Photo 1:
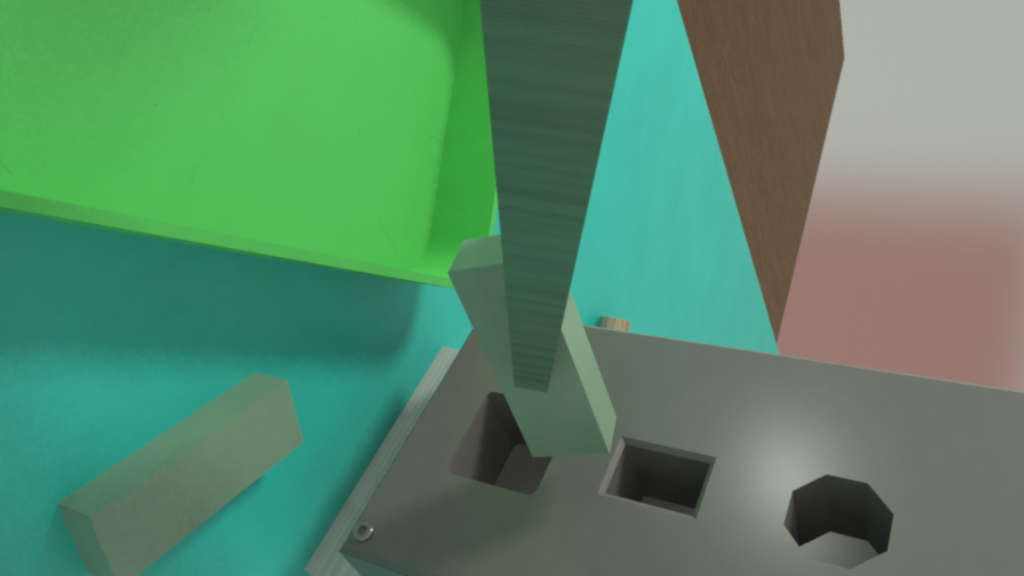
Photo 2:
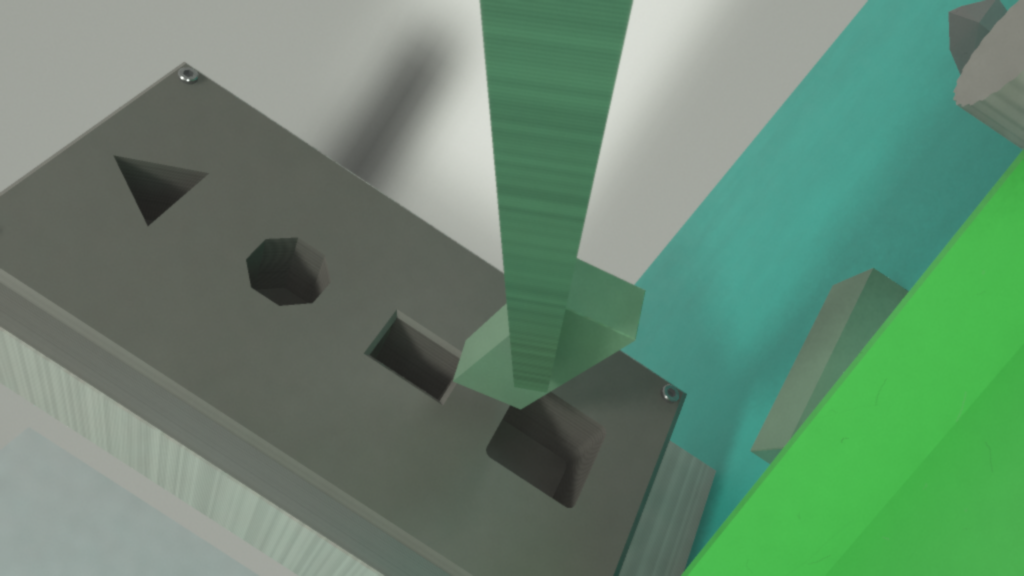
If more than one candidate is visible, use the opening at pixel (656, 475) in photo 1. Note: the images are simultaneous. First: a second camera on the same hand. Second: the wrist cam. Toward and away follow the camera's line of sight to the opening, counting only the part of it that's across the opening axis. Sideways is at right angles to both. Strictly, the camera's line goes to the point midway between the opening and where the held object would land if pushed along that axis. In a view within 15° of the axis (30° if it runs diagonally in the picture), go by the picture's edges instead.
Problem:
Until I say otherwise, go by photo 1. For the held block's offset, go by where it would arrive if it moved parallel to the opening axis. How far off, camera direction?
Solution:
10.0 mm too far from the camera.

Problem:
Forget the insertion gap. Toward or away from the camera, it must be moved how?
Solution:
Toward the camera

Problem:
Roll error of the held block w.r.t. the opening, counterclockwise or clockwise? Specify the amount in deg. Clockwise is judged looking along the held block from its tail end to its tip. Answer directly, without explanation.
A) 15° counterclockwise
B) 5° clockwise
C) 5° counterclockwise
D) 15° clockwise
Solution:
A

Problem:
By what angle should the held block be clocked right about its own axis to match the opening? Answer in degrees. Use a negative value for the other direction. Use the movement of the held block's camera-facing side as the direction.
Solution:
-15

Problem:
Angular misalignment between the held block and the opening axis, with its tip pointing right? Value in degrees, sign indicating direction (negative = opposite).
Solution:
0

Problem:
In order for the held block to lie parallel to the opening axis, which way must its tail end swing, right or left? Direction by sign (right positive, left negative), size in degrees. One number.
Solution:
0

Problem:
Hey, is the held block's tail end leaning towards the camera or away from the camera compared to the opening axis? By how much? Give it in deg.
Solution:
9° away
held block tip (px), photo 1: (575,437)
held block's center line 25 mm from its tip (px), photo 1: (541,355)
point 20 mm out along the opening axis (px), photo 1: (639,423)
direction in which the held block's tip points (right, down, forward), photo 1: [0.33, 0.78, 0.53]
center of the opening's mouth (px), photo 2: (419,356)
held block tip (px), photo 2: (492,375)
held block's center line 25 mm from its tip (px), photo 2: (536,342)
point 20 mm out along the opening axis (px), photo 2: (443,316)
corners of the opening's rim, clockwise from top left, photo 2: (398,314), (466,359), (441,399), (370,352)
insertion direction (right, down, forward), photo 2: [-0.36, 0.52, 0.78]
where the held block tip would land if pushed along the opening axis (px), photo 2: (479,392)
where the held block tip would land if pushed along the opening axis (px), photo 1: (585,461)
